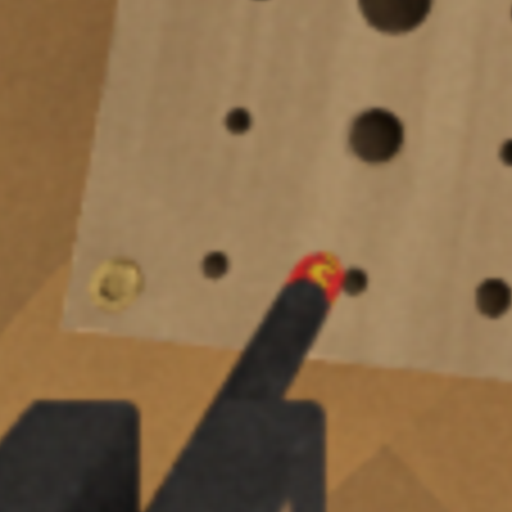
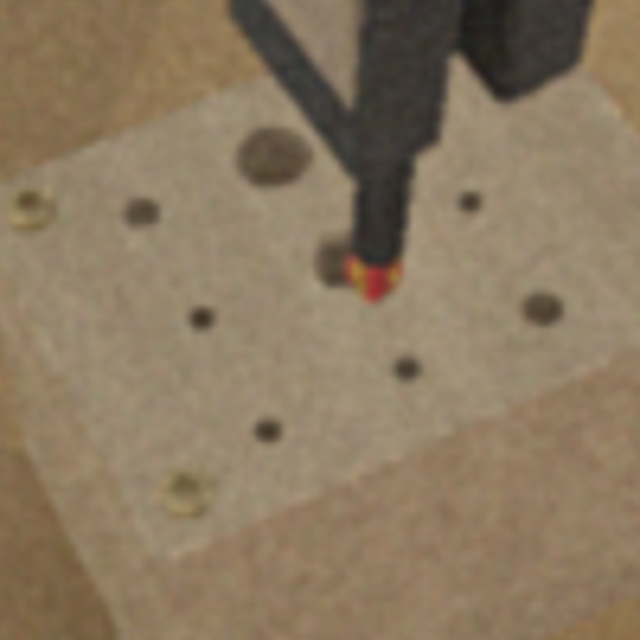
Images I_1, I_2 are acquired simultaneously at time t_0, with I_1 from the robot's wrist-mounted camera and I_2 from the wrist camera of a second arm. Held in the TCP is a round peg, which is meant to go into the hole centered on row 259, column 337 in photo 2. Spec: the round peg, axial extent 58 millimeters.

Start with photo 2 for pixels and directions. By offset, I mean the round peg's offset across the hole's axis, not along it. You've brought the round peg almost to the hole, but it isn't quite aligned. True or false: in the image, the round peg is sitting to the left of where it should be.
False
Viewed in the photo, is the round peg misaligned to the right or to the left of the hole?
Right
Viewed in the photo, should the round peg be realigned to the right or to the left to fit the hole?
Left
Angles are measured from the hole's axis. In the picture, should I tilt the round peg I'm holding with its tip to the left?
No
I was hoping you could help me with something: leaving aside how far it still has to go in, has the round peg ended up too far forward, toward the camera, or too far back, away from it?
forward
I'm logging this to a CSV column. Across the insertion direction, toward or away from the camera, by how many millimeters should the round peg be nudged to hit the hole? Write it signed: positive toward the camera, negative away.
-11
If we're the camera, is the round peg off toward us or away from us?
toward us
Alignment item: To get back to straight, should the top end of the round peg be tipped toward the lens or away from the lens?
The top end should be tipped 9° away from the lens.
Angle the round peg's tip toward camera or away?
toward
